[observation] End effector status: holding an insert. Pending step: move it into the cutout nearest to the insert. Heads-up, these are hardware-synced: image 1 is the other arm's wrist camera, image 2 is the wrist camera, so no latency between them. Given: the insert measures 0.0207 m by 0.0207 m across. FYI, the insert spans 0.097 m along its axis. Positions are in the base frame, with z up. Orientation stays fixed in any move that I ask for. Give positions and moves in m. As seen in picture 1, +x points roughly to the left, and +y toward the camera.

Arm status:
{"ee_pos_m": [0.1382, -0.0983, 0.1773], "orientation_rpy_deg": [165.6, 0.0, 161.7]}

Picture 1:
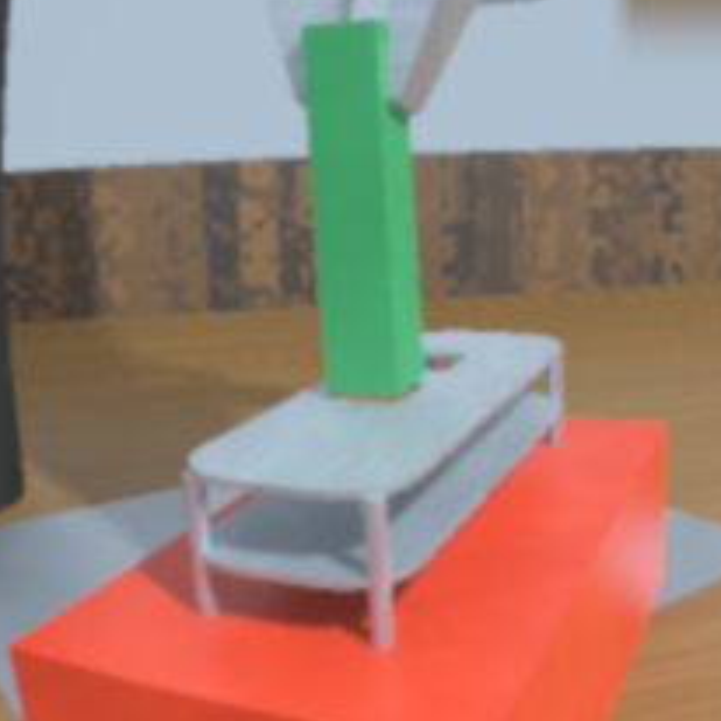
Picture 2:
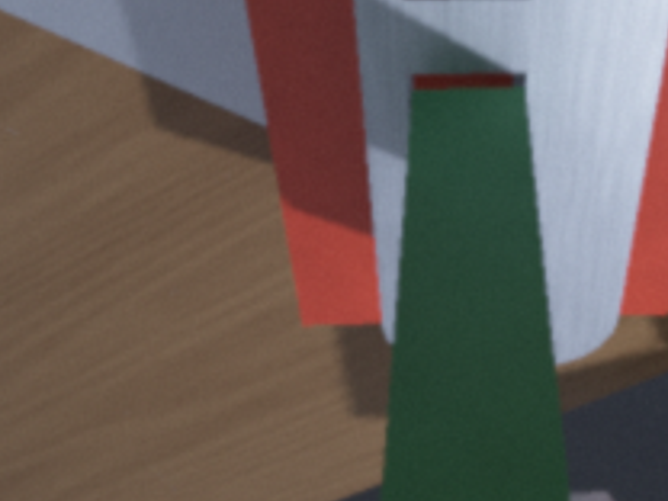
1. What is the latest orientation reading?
[165.6, 0.0, 161.7]
